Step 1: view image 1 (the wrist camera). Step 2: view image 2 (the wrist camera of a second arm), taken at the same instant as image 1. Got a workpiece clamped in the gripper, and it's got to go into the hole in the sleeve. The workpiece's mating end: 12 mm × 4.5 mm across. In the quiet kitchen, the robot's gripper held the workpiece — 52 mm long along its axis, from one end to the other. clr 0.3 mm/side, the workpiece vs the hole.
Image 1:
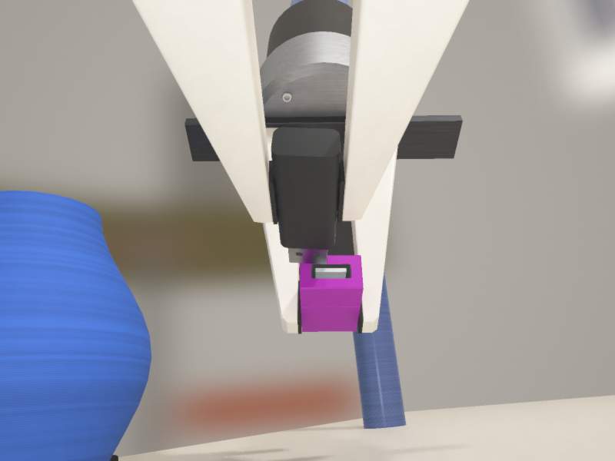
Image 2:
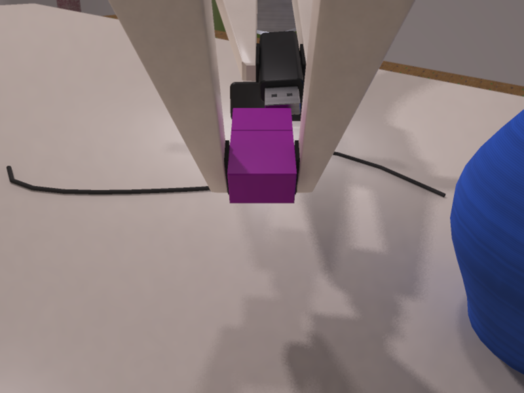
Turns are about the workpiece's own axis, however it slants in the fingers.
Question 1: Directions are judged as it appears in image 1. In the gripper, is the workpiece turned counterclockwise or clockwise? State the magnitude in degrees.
5° clockwise

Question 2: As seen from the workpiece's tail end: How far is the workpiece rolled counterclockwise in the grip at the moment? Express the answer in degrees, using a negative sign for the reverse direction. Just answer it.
-5

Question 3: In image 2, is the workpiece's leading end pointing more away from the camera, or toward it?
Toward
